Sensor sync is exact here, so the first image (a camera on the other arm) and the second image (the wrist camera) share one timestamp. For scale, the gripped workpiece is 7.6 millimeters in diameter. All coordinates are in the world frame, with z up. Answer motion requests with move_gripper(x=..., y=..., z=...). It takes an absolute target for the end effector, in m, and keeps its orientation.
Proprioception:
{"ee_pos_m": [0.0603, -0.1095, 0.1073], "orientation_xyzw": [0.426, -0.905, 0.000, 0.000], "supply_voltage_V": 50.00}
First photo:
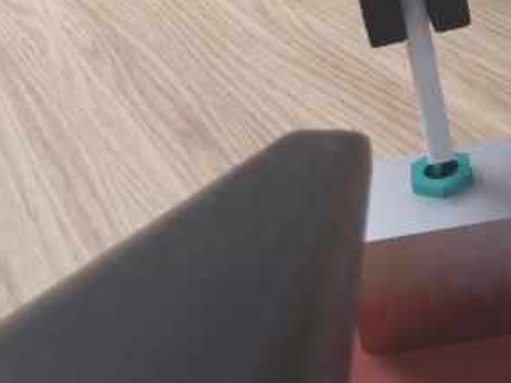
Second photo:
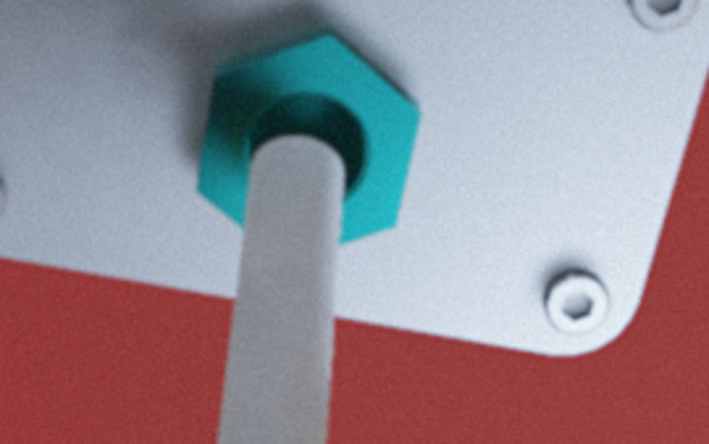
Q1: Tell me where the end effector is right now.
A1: [0.0603, -0.1095, 0.1073]
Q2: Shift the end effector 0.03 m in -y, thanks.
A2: move_gripper(x=0.0603, y=-0.1395, z=0.1073)
